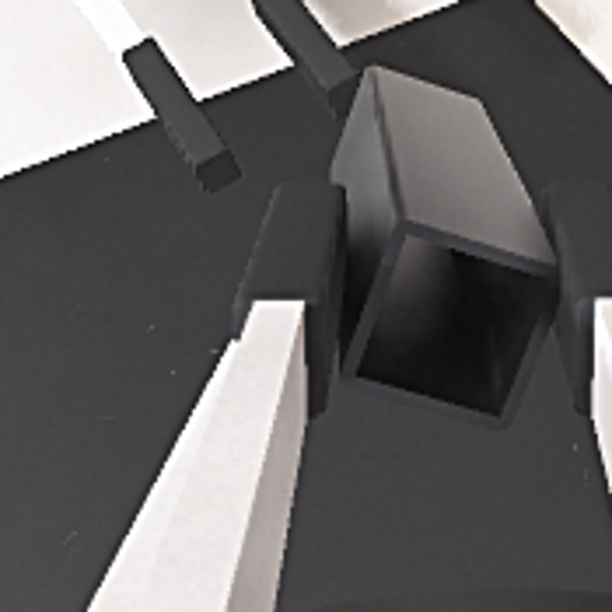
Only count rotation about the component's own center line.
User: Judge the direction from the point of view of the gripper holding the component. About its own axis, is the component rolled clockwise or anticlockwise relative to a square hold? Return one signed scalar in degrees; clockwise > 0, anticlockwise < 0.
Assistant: 20

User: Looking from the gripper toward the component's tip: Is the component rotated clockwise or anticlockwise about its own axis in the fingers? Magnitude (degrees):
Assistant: clockwise, 20 deg

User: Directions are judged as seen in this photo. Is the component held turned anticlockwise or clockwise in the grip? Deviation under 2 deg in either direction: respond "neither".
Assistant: clockwise
